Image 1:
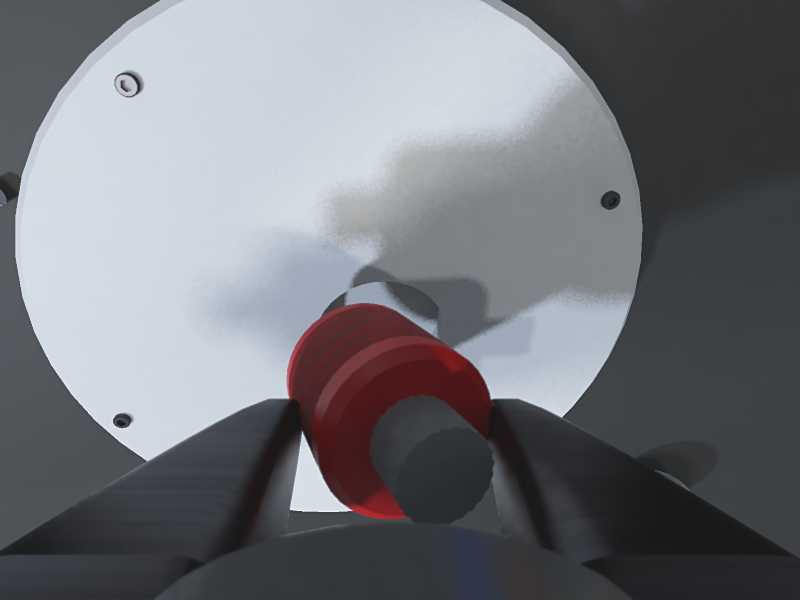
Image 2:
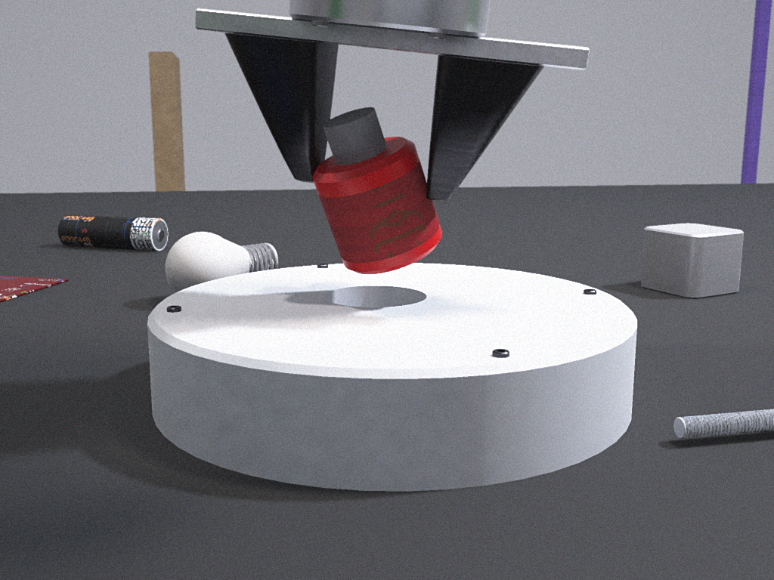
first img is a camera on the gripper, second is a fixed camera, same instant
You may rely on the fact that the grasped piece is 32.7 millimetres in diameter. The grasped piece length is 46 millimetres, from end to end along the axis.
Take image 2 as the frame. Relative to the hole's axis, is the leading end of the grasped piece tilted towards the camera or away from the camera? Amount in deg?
12 degrees away
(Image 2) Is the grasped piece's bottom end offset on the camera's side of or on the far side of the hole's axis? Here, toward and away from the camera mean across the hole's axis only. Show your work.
Image 2: leading end at [394, 253], hole at [374, 295]
Image 1: leading end at [357, 370], hole at [381, 339]
Let g be the gap along the axis, d the offset away from image 2's camera, and s the offset to the right in image 2
s ≈ 6.3 mm
In image 2 it looks 13.6 mm out along the axis: 0.98 g + 0.21 d = 13.6
In image 1 it looks 6.0 mm out along the axis: 0.57 g + 0.81 d + 0.09 s = 6.0
Solving: g = 14.6 mm, d = -3.6 mm
So: Camera's side
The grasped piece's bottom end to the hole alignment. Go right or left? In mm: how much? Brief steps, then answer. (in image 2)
Leading end at [394, 253], hole at [374, 295]
Gap along the axis ≈ 14.7 mm
Pushed straight in, it lands at [394, 298]
Its miss has a component of 19.4 px right
Scale that way ≈ 3.1 px/mm
Offset = 19.4 / 3.1 = 6.3 mm
So: 6.3 mm left
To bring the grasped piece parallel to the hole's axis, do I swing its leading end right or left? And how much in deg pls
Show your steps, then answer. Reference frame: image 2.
Leading end at [394, 253]
30 mm back along its center line: [364, 165]
If it were straight, that would be at [394, 157]
The difference has a component of 29.8 px left
At about 3.25 px/mm, that's 29.8 / 3.25 = 9.2 mm
Its back end leans asin(9.2 / 30) = 18° that way, so its leading end points right
So: 18 degrees left
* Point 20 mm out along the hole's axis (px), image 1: [389, 391]
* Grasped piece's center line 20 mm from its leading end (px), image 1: [387, 406]
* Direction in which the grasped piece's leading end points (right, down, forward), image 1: [-0.36, -0.23, 0.91]
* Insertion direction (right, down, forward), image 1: [-0.11, -0.50, 0.86]
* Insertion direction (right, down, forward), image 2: [0.00, 0.98, 0.20]
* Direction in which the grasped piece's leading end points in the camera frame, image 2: [0.30, 0.87, 0.38]
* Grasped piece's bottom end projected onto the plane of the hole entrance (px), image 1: [353, 334]
